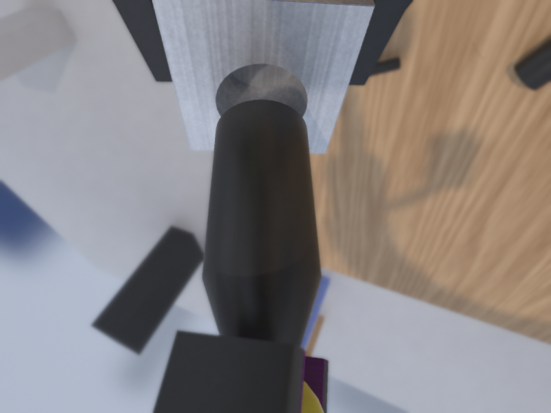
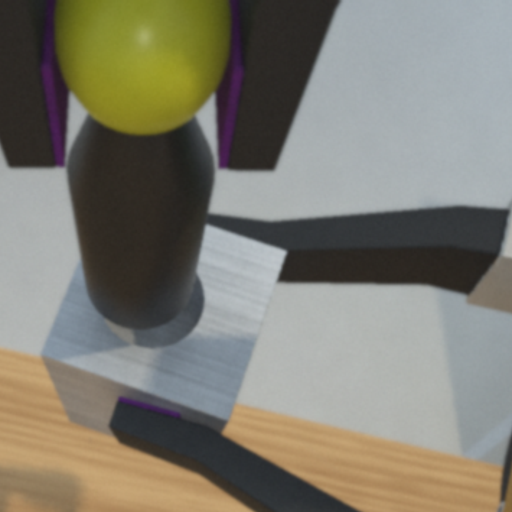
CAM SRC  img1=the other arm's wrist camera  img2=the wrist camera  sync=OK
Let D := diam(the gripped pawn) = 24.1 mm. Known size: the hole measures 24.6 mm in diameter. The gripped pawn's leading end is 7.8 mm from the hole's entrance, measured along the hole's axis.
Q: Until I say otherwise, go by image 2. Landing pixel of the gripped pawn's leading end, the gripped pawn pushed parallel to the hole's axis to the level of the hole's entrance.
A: (139, 294)
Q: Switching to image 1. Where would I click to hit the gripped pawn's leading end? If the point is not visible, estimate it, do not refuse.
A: (261, 134)
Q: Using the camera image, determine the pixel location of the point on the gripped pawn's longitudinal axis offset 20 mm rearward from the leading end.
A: (261, 198)
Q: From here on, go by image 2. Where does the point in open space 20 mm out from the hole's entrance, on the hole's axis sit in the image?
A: (154, 256)
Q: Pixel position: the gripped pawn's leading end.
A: (139, 279)
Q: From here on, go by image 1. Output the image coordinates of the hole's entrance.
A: (261, 104)
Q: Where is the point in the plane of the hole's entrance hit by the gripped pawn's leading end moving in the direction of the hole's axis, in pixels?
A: (261, 113)
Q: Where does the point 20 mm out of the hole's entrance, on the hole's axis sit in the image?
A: (261, 164)
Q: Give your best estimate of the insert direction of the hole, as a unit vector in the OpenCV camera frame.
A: [-0.02, -0.87, 0.49]
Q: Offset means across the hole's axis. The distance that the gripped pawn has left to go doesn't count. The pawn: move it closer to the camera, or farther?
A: Closer
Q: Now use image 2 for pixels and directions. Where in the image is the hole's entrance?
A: (152, 298)
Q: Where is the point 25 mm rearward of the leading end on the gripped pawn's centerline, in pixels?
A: (140, 217)
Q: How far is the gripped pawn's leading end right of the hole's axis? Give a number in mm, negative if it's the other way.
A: -3
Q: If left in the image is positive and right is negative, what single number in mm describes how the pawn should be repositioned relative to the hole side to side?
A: -3 mm
